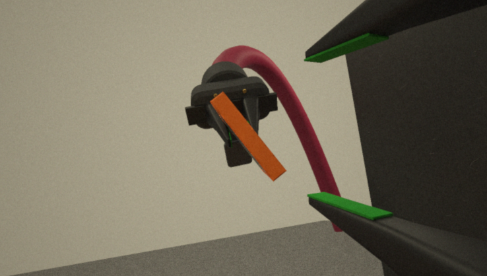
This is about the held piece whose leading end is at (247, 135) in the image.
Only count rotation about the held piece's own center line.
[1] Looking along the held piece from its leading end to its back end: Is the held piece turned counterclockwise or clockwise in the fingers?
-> Counterclockwise
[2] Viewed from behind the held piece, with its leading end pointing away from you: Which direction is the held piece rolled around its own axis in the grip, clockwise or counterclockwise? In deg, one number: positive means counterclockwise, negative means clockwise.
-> -28
